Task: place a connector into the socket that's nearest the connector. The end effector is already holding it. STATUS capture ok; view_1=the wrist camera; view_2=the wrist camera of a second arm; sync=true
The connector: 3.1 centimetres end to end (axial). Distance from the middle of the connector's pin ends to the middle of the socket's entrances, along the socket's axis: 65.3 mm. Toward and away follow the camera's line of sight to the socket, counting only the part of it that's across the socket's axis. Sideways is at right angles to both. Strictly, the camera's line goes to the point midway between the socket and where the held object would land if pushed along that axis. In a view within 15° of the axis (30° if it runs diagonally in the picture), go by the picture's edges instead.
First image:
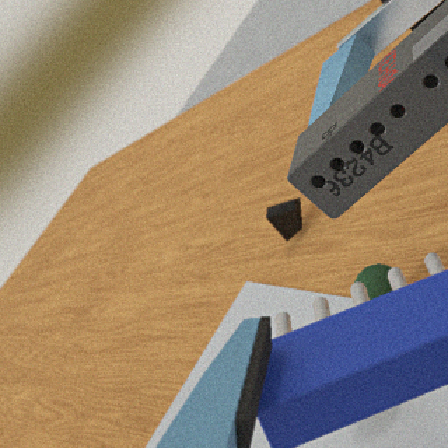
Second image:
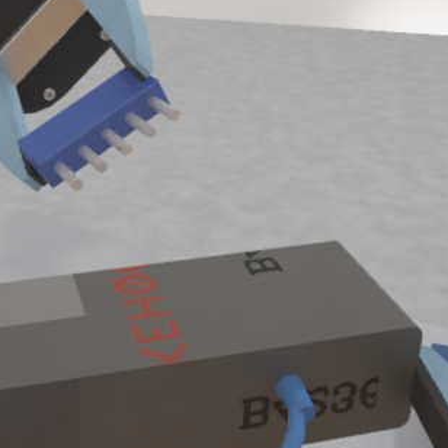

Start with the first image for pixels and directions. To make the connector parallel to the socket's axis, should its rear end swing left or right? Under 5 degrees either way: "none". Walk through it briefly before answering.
Leading end at (358, 289)
30 mm back along its center line: (384, 382)
If it were straight, that would be at (350, 403)
The difference has a component of 32.0 px right
At about 6.13 px/mm, that's 32.0 / 6.13 = 5.2 mm
Its rear end leans asin(5.2 / 30) = 10° that way, so its leading end points left
So: Left

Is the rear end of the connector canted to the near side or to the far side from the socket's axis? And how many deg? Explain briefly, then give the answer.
Leading end at (358, 289)
30 mm back along its center line: (384, 382)
If it were straight, that would be at (350, 403)
The difference has a component of 20.0 px to the near side
At about 4.86 px/mm, that's 20.0 / 4.86 = 4.1 mm
Its rear end leans asin(4.1 / 30) = 8° that way, so its leading end points to the far side
So: Near side, 8 degrees

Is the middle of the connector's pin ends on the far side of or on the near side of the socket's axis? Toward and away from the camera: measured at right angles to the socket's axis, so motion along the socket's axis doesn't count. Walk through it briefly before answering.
The first image: leading end at (358, 289), socket at (357, 147)
The second image: leading end at (126, 149), socket at (227, 288)
Let g be the gap along the axis, d the offset away from the first image's camera, and s the offset to the right in the first image
s ≈ 2.9 mm
In the first image it looks 28.1 mm out along the axis: 0.45 g + 0.89 d - 0.01 s = 28.1
In the second image it looks 42.7 mm out along the axis: 0.65 g - 0.71 d - 0.26 s = 42.7
Solving: g = 65.3 mm, d = -1.4 mm
So: Near side

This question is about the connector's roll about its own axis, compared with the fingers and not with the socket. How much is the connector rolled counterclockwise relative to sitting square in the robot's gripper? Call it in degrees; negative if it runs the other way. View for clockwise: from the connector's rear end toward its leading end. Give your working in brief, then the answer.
Across its leading end, its midline runs from (275, 321) to (438, 257)
Square in the fingers, that would run from (270, 295) to (442, 282)
So it's rolled about 19° counterclockwise
So: 19

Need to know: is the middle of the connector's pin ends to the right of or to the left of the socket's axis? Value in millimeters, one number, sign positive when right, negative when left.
2.9

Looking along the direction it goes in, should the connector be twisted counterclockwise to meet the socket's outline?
Yes.
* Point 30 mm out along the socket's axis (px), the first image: (351, 202)
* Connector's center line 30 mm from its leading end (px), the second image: (81, 114)
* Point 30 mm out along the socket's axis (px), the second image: (178, 209)
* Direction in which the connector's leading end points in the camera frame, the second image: [0.41, 0.26, -0.87]
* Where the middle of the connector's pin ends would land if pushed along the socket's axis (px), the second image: (212, 296)
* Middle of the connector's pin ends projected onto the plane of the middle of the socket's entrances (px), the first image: (368, 144)
